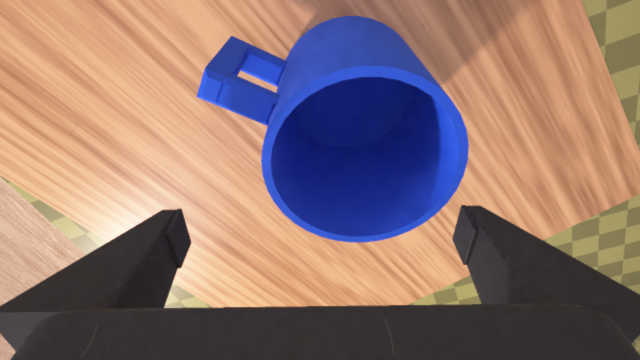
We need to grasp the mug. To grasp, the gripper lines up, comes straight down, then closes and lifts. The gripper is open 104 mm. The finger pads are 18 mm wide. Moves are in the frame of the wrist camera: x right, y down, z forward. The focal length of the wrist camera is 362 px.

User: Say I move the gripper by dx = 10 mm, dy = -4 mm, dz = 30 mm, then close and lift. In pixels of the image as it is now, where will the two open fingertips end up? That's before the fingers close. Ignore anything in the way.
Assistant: [231, 208] and [453, 206]

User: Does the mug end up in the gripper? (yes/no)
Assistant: no

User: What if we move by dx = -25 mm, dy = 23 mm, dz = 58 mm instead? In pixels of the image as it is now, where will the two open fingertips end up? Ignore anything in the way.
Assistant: [179, 255] and [369, 252]

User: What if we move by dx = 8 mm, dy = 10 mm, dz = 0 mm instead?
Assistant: [208, 251] and [477, 247]

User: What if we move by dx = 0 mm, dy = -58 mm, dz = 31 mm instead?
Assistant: [211, 94] and [431, 91]

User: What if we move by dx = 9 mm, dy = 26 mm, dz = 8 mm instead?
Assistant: [215, 285] and [469, 282]

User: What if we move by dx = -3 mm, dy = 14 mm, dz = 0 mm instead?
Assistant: [180, 262] and [448, 259]

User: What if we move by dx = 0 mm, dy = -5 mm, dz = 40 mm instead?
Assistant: [216, 205] and [426, 202]

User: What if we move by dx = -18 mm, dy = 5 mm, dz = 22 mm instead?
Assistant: [164, 231] and [396, 228]
